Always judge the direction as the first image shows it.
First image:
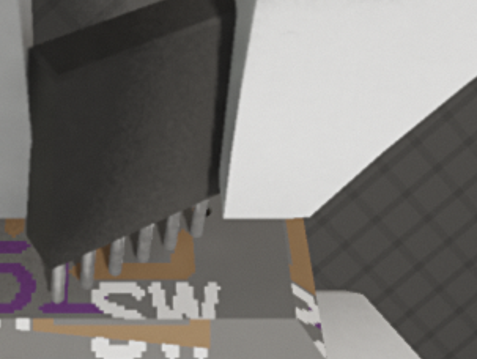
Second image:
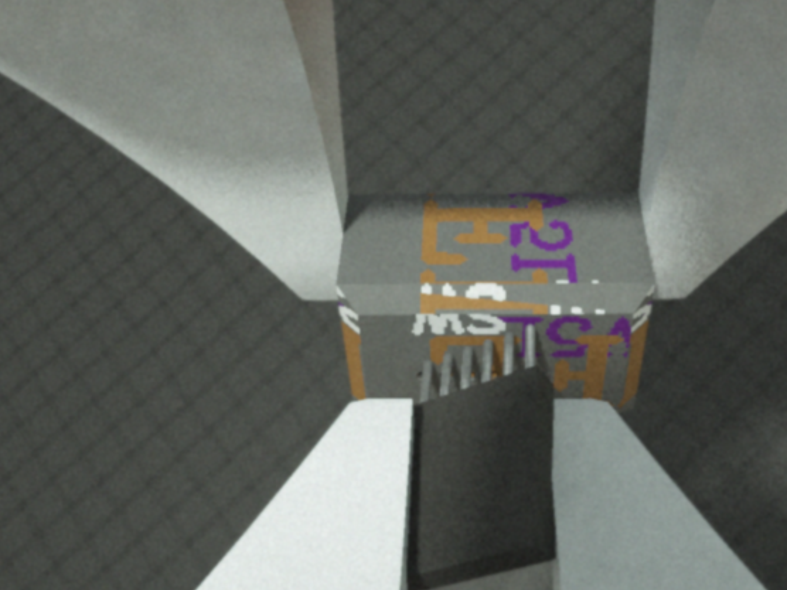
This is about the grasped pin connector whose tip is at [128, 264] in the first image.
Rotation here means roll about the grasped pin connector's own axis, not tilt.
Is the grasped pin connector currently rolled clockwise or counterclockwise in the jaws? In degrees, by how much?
Counterclockwise, 31°
